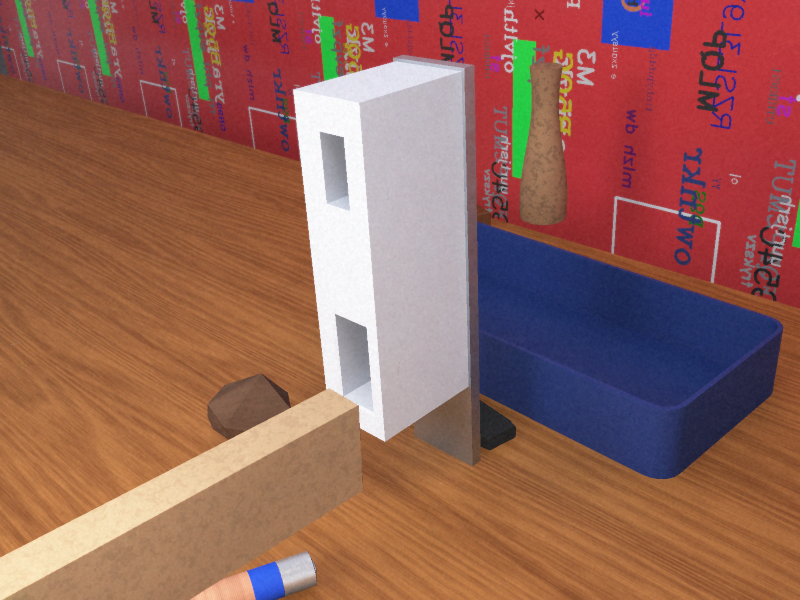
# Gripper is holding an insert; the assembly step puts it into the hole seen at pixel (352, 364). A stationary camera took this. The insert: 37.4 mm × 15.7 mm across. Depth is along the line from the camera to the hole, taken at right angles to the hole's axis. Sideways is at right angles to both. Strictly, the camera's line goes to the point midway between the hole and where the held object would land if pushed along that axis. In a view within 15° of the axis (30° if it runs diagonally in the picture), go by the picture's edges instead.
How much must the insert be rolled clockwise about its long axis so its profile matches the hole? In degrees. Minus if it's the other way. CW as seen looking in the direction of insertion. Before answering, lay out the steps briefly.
Across its leading end, its midline runs from [346, 397] to [350, 477]
Matched to the hole, that would run from [345, 397] to [351, 477]
So it's rolled about 1° clockwise
Final answer: -1
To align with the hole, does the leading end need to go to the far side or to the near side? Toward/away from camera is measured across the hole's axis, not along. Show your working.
Leading end at [348, 438], hole at [352, 364]
Gap along the axis ≈ 35.7 mm
Pushed straight in, it lands at [415, 396]
Its miss has a component of 37.8 px to the near side
Scale that way ≈ 1.44 px/mm
Offset = 37.8 / 1.44 = 26.2 mm
Final answer: far side
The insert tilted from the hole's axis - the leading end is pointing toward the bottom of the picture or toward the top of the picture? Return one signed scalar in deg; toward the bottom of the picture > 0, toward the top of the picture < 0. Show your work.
Leading end at [348, 438]
50 mm back along its center line: [234, 504]
If it were straight, that would be at [236, 509]
The difference has a component of 5.9 px toward the top of the picture
At about 3.08 px/mm, that's 5.9 / 3.08 = 1.9 mm
Its tail end leans asin(1.9 / 50) = 2° that way, so its leading end points toward the bottom of the picture
Final answer: 2
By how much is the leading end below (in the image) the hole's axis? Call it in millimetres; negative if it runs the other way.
23.6
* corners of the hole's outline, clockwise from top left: [333, 314], [365, 328], [372, 413], [341, 397]
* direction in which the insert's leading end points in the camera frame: [0.71, -0.33, 0.62]
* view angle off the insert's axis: 59 deg
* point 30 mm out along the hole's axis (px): [297, 395]
